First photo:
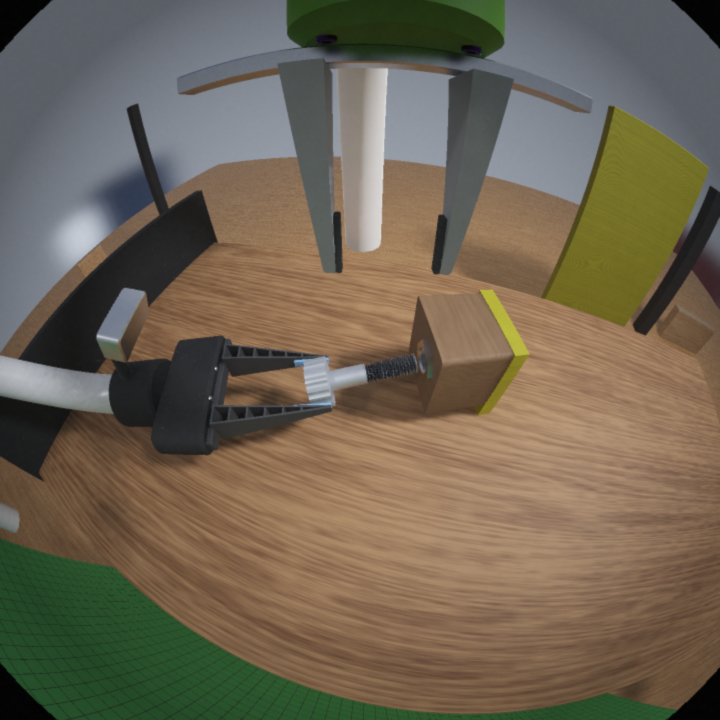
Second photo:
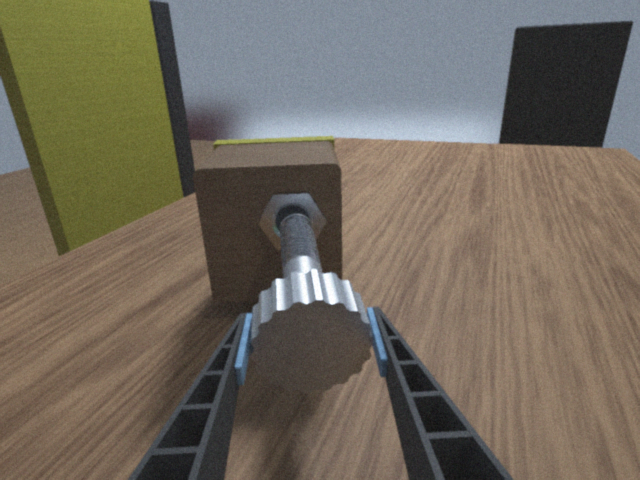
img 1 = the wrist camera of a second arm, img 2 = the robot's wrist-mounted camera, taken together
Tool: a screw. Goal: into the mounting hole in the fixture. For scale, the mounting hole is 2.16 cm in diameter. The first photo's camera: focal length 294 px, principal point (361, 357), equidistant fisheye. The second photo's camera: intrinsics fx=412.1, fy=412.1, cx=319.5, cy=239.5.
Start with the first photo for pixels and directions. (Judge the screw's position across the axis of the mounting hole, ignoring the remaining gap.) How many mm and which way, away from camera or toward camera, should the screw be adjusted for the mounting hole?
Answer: 1.1 mm away from the camera.
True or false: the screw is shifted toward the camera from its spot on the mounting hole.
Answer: True
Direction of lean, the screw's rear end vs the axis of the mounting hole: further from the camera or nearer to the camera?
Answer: further
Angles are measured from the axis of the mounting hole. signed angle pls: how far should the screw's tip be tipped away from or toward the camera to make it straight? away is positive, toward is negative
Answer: +2°
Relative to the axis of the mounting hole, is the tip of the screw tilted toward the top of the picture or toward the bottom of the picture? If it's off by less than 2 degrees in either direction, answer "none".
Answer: up
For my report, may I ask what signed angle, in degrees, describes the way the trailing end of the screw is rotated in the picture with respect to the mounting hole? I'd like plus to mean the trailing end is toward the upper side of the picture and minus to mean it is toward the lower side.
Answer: -6°
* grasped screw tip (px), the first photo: (415, 363)
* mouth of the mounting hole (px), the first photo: (422, 360)
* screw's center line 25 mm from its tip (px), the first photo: (389, 368)
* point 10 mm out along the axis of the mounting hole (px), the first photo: (412, 361)
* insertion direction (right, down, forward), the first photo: [0.99, -0.10, 0.06]
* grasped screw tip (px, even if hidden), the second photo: (296, 227)
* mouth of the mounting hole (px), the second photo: (292, 222)
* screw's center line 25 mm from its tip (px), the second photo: (299, 248)
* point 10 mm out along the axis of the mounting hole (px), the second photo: (292, 228)
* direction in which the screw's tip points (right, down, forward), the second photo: [-0.11, -0.48, 0.87]
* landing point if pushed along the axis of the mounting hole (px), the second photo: (296, 222)
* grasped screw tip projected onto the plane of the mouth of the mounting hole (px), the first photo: (422, 362)
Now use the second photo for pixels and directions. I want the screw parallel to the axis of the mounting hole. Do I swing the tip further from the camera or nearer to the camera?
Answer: further
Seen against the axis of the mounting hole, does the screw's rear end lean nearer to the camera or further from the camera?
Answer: further
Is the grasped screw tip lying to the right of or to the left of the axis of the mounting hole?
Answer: right
